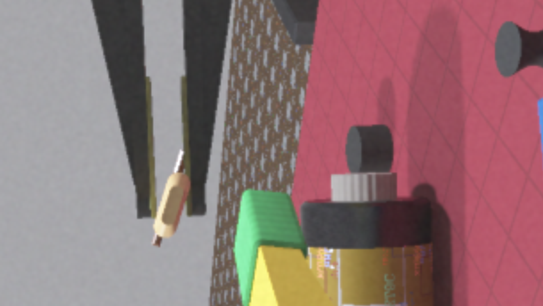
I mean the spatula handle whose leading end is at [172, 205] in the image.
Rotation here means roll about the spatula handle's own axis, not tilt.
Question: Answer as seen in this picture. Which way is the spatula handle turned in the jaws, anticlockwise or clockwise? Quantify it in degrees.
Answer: clockwise, 20°
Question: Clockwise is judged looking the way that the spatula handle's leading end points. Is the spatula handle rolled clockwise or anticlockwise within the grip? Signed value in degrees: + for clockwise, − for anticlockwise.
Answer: -20
